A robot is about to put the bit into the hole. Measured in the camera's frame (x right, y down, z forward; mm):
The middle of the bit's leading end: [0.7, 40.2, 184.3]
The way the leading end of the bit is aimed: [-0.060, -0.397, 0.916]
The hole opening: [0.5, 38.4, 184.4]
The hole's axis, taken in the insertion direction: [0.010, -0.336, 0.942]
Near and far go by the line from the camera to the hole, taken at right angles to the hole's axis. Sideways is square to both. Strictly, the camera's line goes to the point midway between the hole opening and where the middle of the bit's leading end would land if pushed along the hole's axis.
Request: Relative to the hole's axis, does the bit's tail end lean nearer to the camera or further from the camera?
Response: Further

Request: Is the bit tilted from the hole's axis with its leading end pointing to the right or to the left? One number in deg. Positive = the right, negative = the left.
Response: -4.0

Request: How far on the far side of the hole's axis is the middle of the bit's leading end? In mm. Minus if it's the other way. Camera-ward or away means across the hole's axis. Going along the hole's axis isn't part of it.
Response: 2

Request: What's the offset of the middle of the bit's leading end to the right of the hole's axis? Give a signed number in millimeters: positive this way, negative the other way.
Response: 0
